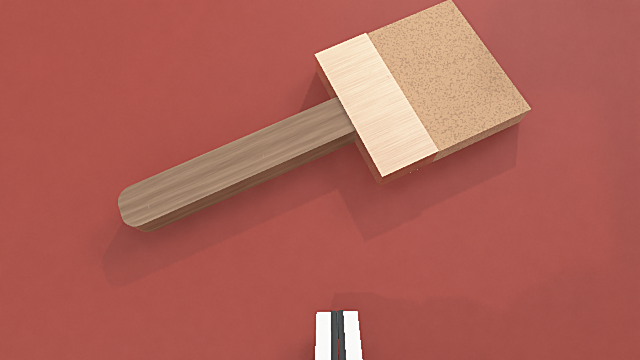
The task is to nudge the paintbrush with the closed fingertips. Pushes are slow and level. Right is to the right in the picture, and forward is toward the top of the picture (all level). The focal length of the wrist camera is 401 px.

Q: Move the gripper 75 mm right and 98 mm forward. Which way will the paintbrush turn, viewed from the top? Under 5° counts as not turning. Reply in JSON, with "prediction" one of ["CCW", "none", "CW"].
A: {"prediction": "CCW"}

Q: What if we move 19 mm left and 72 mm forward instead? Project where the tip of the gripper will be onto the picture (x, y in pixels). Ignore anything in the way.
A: [290, 146]
